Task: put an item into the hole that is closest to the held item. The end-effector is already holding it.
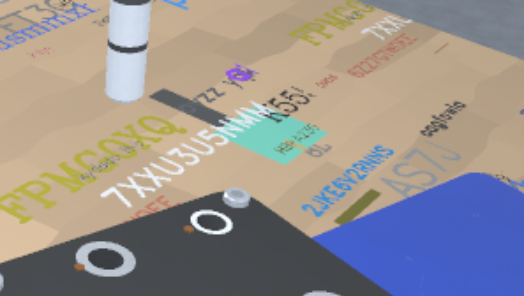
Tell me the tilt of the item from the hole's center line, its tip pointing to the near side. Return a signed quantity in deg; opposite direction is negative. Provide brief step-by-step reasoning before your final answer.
Tip at (123, 97)
10 mm back along its center line: (128, 38)
If it were straight, that would be at (132, 38)
The difference has a component of 0.5 px to the near side
At about 2.56 px/mm, that's 0.5 / 2.56 = 0.2 mm
Its upper end leans asin(0.2 / 10) = 1° that way, so its tip points to the far side
=> -1
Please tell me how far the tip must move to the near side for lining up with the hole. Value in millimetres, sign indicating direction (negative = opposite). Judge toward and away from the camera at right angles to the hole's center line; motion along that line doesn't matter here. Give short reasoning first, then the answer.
Tip at (123, 97), hole at (105, 259)
Gap along the axis ≈ 33.1 mm
Pushed straight in, it lands at (99, 260)
Its miss has a component of 2.5 px to the near side
Scale that way ≈ 3.01 px/mm
Offset = 2.5 / 3.01 = 0.8 mm
=> -0.8
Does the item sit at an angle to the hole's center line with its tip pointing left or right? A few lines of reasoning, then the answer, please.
Tip at (123, 97)
10 mm back along its center line: (128, 38)
If it were straight, that would be at (132, 38)
The difference has a component of 4.6 px left
At about 6.27 px/mm, that's 4.6 / 6.27 = 0.7 mm
Its upper end leans asin(0.7 / 10) = 4° that way, so its tip points right
=> right
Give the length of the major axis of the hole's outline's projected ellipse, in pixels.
36
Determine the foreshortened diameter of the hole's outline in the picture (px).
21
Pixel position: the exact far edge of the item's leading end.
(124, 91)
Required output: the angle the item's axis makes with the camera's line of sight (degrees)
64
